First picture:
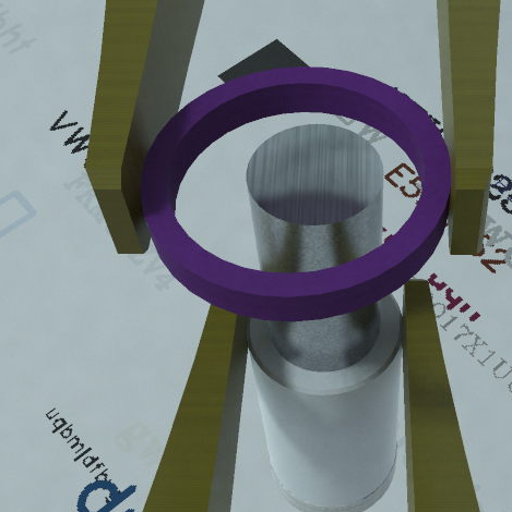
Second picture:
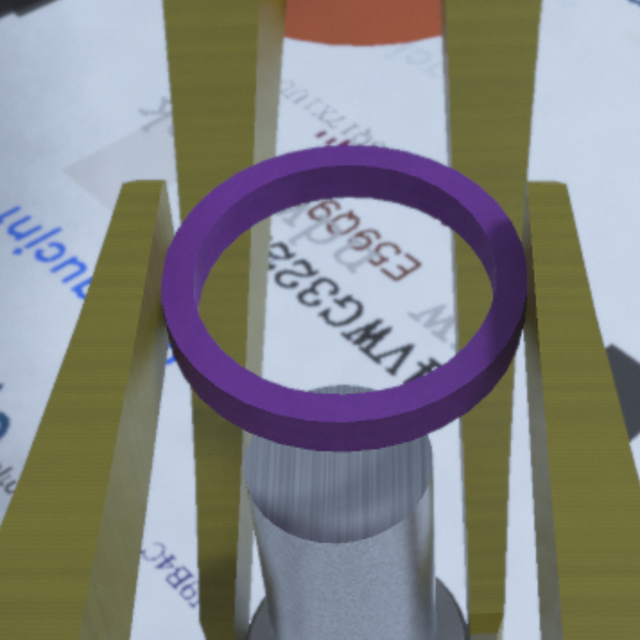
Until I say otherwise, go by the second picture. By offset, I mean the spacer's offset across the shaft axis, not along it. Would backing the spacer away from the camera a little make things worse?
Yes
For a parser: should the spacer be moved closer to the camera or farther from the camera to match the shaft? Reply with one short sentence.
It should be moved closer to the camera.
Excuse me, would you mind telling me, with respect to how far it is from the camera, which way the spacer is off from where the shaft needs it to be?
Too far from the camera
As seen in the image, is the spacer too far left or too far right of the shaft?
Too far right
